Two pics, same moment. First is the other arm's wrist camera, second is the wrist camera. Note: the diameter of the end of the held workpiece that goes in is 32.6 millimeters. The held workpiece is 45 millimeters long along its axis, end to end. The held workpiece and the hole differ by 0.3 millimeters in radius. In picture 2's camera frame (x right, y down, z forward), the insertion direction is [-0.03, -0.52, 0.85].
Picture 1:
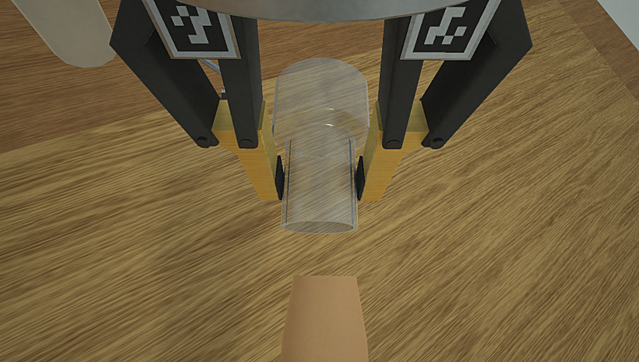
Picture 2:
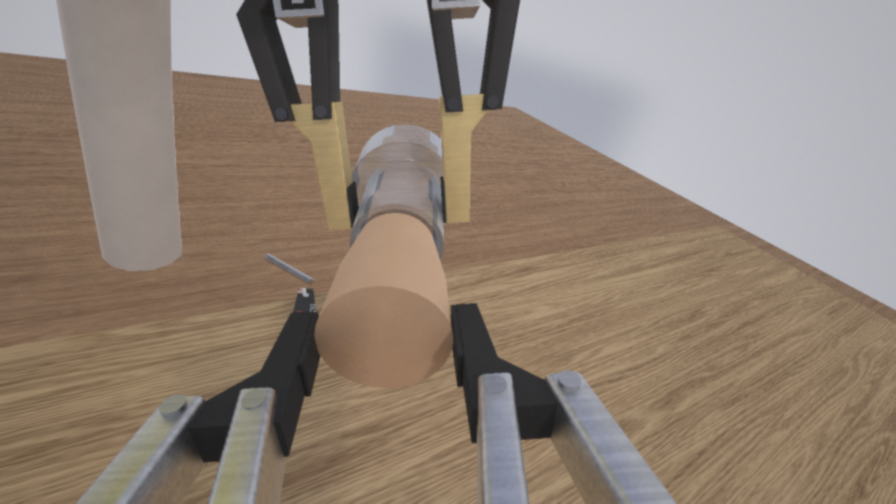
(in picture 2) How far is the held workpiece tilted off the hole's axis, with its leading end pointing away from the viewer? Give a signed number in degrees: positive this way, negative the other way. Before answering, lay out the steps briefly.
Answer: If it were straight, the held workpiece would be seen about 31° from end-on
It's seen about 32° from end-on
Its tail end leans 32 - 31 = 1° away from the viewer, so its leading end points toward the viewer
Final answer: -1
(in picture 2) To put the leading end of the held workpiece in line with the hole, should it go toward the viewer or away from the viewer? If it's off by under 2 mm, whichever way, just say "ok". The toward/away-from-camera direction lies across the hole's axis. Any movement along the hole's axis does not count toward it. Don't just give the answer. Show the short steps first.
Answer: Picture 2: leading end at [396, 246], hole at [397, 246]
Picture 1: leading end at [324, 275], hole at [319, 227]
Let g be the gap along the axis, d the offset away from picture 2's camera, and s the offset to the right in picture 2
s ≈ -0.2 mm
In picture 2 it looks 0.2 mm out along the axis: 0.52 g + 0.85 d = 0.2
In picture 1 it looks 19.6 mm out along the axis: 0.99 g + 0.17 d + 0.04 s = 19.6
Solving: g = 22.1 mm, d = -13.3 mm
Final answer: Away
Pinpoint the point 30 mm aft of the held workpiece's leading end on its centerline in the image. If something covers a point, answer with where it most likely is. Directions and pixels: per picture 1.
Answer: [324, 359]
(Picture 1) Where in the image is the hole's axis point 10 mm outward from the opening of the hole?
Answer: [318, 248]
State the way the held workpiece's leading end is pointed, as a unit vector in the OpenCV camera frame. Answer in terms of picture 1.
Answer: [0.01, -0.94, 0.33]
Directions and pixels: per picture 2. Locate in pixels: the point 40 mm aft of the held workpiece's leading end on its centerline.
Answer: [386, 327]
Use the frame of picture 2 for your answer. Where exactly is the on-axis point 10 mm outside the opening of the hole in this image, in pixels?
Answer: [395, 259]
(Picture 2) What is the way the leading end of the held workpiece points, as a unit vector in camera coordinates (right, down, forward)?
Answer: [-0.03, -0.53, 0.85]
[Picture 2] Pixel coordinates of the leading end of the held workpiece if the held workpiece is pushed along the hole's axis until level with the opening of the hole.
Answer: [400, 217]
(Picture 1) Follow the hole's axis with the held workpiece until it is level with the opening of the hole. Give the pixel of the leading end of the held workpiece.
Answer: [325, 222]
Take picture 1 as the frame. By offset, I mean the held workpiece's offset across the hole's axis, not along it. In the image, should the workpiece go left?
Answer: Yes
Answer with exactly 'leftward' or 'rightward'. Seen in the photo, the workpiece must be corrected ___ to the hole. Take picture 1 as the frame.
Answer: leftward
